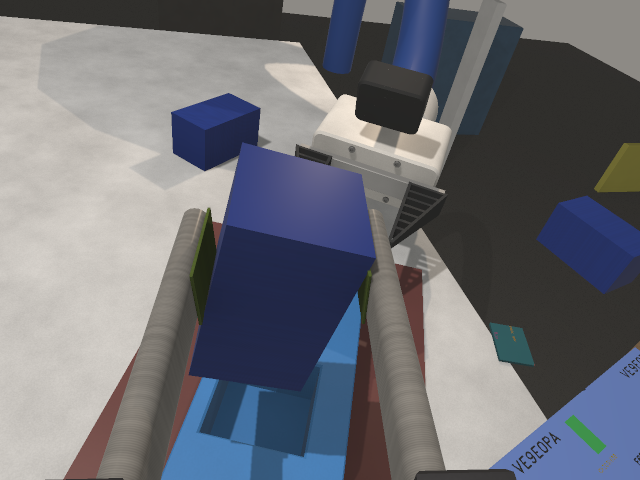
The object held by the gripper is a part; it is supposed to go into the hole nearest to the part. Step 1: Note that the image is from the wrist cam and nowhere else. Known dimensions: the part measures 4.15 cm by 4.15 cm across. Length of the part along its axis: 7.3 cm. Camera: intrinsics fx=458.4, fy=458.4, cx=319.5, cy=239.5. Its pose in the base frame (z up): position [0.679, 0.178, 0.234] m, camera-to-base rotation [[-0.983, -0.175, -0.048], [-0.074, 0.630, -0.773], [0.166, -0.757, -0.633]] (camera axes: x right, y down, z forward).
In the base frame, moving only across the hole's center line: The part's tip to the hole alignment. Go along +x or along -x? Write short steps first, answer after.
Move right ≈ 9.4 mm, along [-1.00, -0.06, 0.00]
Move farther from the camera ≈ 1.6 mm, along [0.06, -1.00, 0.00]
x: 9.4 × -1.0 + 1.6 × 0.06 = -9.3 mm
So: -x

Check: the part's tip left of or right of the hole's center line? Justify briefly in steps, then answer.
Lower end at (250, 336), hole at (264, 396)
Gap along the axis ≈ 44.5 mm
Pushed straight in, it lands at (244, 397)
Its miss has a component of 20.5 px left
Scale that way ≈ 2.17 px/mm
Offset = 20.5 / 2.17 = 9.4 mm
So: left

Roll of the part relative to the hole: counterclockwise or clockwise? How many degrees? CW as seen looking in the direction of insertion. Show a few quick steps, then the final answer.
Across its lower end, its midline runs from (198, 327) to (300, 345)
Matched to the hole, that would run from (200, 320) to (299, 353)
So it's rolled about 11° counterclockwise
So: counterclockwise, 11°

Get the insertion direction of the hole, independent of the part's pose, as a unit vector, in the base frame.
[0.00, 0.00, -1.00]

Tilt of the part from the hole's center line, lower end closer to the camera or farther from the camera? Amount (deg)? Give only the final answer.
farther, 1°

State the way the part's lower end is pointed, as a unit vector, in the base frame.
[0.15, -0.01, -0.99]

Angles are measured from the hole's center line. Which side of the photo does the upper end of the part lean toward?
The right.

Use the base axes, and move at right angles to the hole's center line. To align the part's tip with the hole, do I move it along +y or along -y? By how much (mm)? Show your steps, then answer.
Move right ≈ 9.4 mm, along [-1.00, -0.06, 0.00]
Move farther from the camera ≈ 1.6 mm, along [0.06, -1.00, 0.00]
y: 9.4 × -0.06 + 1.6 × -1.0 = -2.2 mm
So: -y, 2.2 mm

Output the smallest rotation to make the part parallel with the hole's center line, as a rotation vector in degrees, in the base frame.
[1, 9, 0]

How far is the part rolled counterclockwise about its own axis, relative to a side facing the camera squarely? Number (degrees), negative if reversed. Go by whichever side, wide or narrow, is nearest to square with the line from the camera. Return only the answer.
12

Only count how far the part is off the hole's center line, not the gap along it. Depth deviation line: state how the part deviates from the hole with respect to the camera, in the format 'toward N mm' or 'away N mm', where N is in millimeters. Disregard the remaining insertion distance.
toward 1.6 mm

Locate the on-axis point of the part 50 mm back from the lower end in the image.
(283, 248)

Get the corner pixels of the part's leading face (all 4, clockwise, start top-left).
(206, 288), (300, 306), (300, 391), (188, 375)

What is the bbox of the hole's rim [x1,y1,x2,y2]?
[199, 345, 320, 456]

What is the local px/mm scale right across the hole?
2.2

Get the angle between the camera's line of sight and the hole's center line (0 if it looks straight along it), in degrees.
31°

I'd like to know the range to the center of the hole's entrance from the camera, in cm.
22.6 cm

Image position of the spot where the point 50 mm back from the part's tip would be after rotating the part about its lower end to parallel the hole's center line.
(261, 242)
